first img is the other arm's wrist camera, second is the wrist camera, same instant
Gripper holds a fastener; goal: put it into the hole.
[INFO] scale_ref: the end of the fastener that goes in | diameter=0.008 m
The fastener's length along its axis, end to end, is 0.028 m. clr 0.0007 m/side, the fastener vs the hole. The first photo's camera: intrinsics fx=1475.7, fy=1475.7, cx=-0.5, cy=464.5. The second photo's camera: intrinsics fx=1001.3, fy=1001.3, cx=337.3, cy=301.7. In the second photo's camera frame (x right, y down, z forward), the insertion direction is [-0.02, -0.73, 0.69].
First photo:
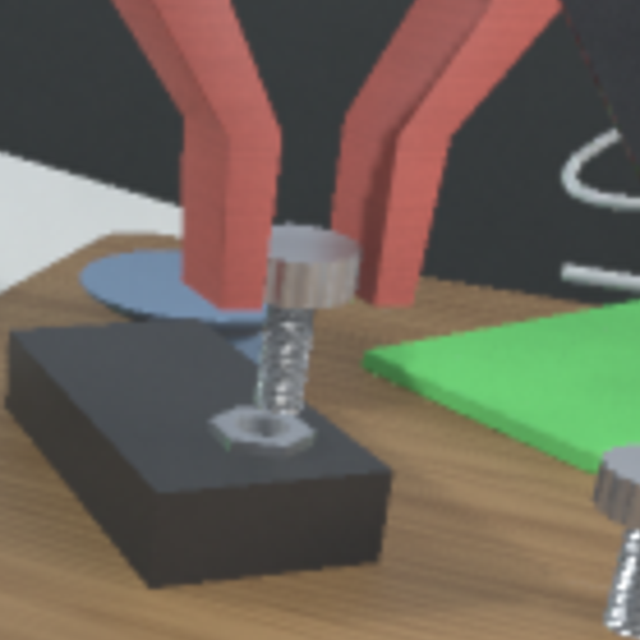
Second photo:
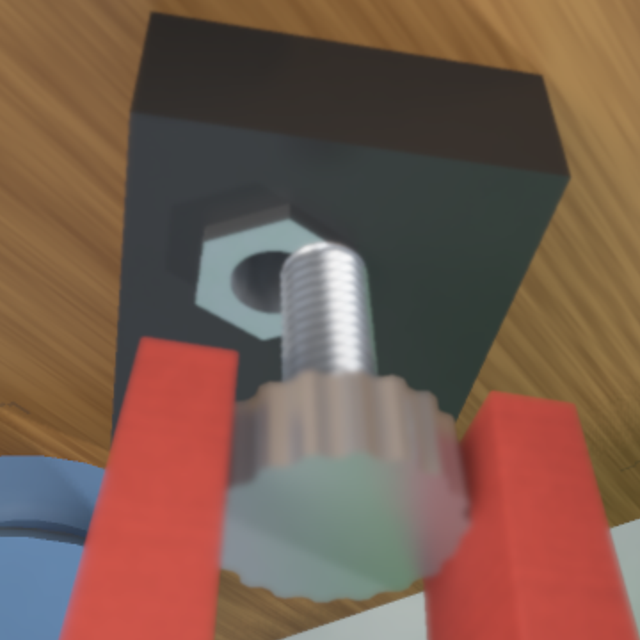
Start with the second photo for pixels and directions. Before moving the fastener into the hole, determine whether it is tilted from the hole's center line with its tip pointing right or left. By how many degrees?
2 degrees left
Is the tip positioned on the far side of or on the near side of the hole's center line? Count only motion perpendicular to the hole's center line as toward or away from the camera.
Near side
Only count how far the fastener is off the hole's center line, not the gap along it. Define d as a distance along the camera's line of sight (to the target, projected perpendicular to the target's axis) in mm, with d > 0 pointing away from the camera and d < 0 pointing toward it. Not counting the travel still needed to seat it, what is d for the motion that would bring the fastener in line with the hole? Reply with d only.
9.7
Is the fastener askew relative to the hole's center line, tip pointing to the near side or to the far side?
Far side
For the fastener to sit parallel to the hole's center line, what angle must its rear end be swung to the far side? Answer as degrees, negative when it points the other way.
+3
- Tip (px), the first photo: [278, 405]
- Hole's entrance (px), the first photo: [262, 425]
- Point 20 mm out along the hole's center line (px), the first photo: [275, 316]
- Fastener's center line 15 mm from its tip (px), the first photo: [289, 321]
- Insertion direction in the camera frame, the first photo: [-0.04, 0.91, 0.41]
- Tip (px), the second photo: [323, 272]
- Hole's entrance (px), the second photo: [275, 283]
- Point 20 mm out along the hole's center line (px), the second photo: [270, 440]
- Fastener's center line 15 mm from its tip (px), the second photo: [331, 396]
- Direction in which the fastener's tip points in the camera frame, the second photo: [-0.05, -0.69, 0.72]
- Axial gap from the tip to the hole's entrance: 8.1 mm
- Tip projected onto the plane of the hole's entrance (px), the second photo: [322, 214]
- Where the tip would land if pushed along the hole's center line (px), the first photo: [272, 450]
